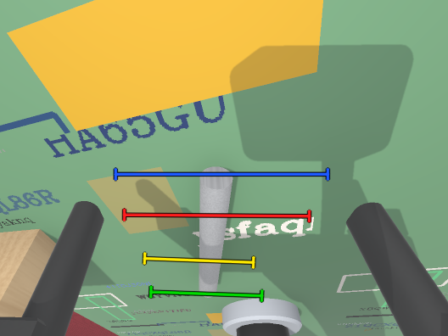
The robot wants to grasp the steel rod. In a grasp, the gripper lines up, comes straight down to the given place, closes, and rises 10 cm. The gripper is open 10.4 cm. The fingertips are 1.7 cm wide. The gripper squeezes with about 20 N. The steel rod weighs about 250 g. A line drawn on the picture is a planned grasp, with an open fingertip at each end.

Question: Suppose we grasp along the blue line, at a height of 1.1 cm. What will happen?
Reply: It slips out of the fingers as they lift.
